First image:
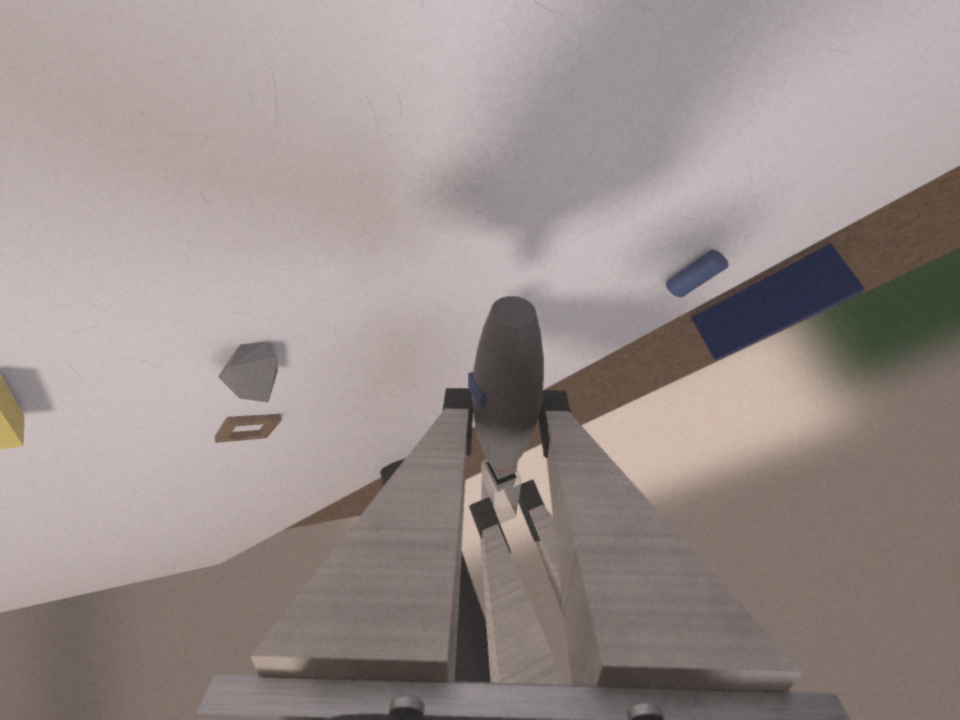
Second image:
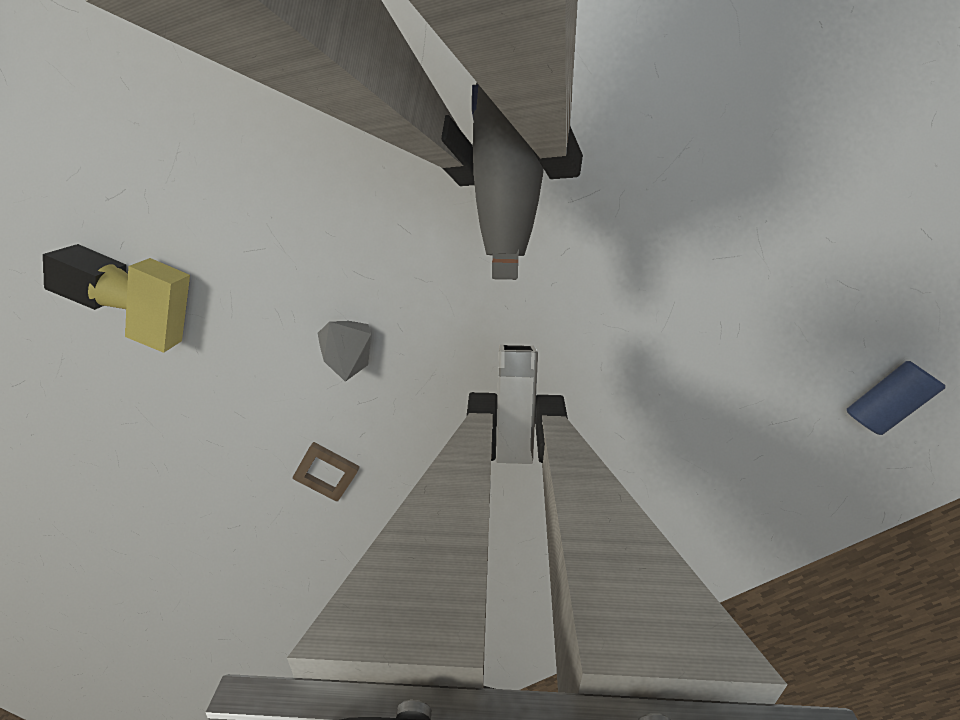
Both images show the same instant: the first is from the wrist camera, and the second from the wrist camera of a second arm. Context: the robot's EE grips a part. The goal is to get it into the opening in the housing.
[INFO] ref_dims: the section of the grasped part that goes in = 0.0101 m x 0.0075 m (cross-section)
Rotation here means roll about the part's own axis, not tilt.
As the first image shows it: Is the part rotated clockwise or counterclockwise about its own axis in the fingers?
Counterclockwise
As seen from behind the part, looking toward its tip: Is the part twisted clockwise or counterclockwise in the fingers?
Counterclockwise
